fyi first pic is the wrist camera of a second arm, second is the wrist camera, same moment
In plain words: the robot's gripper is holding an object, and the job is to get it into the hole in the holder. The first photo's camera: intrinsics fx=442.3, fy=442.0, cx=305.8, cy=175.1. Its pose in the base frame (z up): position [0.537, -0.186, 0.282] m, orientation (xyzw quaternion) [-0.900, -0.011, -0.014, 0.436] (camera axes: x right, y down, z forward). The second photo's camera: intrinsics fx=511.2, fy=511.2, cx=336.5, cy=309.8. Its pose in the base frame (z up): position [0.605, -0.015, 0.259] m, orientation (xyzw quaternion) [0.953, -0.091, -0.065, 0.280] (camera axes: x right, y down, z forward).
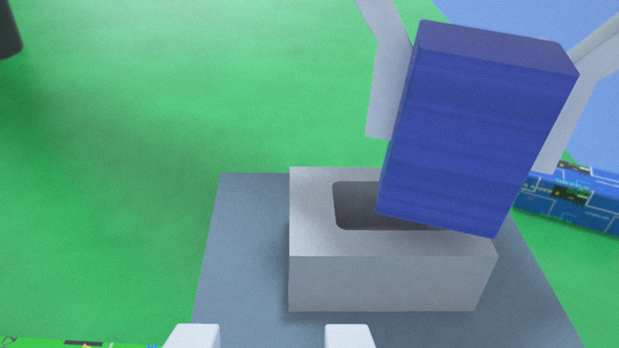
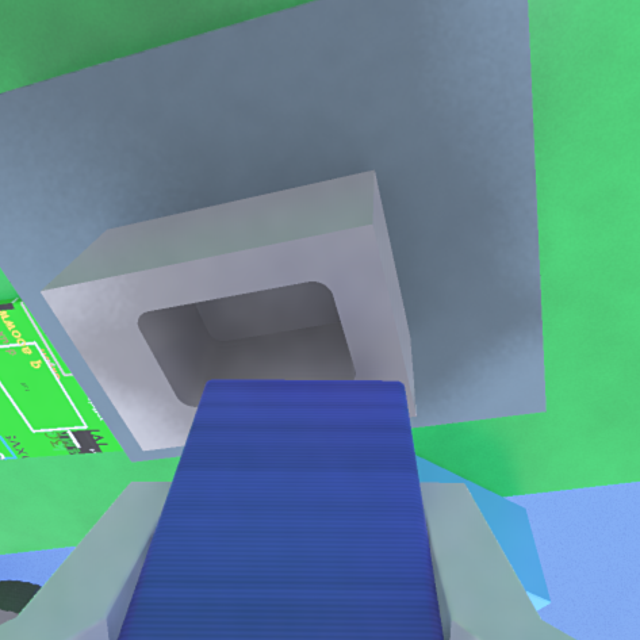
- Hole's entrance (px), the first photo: (390, 204)
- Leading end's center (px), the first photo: (434, 203)
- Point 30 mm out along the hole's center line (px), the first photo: (405, 131)
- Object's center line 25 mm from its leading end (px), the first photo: (458, 136)
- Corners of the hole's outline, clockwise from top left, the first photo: (331, 180), (436, 181), (456, 230), (336, 230)
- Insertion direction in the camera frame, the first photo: [-0.03, 0.78, 0.62]
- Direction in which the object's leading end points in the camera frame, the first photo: [-0.10, 0.78, 0.62]
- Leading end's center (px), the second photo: (306, 423)
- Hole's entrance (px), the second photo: (248, 350)
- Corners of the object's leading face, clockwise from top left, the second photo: (204, 379), (405, 380), (397, 464), (218, 462)
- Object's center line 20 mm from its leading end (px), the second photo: (298, 516)
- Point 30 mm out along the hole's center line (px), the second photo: (204, 472)
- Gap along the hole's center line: 10.8 mm
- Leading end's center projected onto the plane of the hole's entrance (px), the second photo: (313, 385)
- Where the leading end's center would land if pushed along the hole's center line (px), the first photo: (427, 227)

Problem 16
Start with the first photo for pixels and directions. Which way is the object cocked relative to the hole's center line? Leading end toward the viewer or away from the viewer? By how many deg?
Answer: Toward, 1°

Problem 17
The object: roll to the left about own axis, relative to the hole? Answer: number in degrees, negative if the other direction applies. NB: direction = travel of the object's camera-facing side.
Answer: 14

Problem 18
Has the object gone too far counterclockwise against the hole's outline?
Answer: No

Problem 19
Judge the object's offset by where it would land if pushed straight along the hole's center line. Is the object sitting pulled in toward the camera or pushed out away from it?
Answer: Pulled in toward the camera, 7.0 mm.

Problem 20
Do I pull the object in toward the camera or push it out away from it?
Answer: Push it out away from the camera, 7.0 mm.

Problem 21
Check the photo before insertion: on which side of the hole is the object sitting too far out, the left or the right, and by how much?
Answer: The right, 13.6 mm

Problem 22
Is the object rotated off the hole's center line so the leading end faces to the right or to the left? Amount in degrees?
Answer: Left, 3°

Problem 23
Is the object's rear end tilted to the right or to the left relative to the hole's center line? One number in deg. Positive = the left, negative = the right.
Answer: -3

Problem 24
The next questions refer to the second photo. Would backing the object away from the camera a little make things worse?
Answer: Yes

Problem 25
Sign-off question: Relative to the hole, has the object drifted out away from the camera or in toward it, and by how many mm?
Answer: Out away from the camera, 5.1 mm
